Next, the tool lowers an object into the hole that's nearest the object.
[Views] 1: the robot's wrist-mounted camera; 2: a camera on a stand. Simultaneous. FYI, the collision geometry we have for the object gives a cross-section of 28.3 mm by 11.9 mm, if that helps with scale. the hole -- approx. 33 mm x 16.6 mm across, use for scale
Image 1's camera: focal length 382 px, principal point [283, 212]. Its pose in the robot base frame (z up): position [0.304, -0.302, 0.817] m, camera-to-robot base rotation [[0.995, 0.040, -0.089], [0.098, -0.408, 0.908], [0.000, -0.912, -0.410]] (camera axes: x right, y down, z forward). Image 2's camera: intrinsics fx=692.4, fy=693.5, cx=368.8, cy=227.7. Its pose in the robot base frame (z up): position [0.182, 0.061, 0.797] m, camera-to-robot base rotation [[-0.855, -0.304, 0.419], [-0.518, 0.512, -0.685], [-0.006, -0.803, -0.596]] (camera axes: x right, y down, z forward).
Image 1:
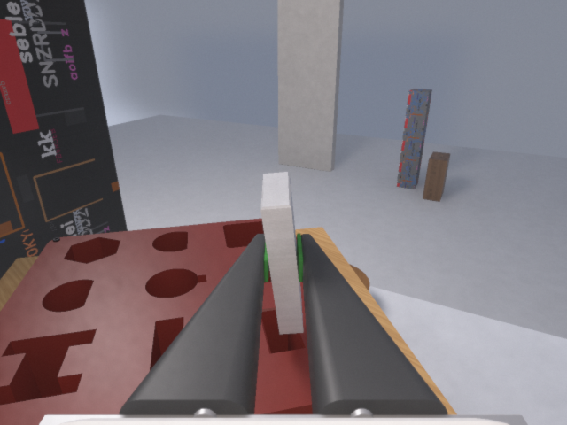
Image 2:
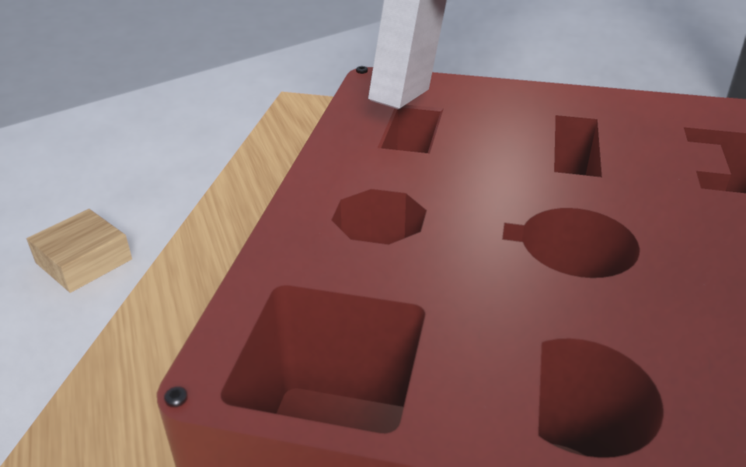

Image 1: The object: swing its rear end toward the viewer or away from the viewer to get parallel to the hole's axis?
Away
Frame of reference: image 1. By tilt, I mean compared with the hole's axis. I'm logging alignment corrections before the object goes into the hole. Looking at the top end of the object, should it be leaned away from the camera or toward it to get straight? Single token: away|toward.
away
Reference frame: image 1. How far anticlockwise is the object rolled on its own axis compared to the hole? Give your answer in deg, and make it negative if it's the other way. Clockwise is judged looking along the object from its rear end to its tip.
-13
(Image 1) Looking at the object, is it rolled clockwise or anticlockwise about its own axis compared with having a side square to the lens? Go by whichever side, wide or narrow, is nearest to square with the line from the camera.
Clockwise
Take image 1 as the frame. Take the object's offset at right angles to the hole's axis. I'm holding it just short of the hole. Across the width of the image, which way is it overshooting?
To the right.
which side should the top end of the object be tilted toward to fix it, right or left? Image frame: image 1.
right
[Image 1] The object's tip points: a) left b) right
b
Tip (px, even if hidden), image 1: [290, 312]
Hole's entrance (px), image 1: [280, 327]
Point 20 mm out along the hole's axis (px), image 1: [280, 297]
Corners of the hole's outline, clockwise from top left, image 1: [260, 310], [288, 306], [303, 346], [271, 352]
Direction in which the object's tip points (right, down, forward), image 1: [0.09, 0.82, 0.56]
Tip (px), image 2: [399, 95]
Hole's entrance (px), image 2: [412, 127]
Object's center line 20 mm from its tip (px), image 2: [409, 40]
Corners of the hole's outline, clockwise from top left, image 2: [398, 105], [440, 109], [427, 152], [380, 146]
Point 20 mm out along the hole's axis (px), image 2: [413, 76]
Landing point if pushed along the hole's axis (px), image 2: [398, 123]
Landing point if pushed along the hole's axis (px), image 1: [290, 328]
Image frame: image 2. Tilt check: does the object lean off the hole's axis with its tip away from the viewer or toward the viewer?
Toward
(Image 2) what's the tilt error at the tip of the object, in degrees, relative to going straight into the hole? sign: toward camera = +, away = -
+8°
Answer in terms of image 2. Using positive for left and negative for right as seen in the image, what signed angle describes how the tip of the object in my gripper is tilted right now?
9°
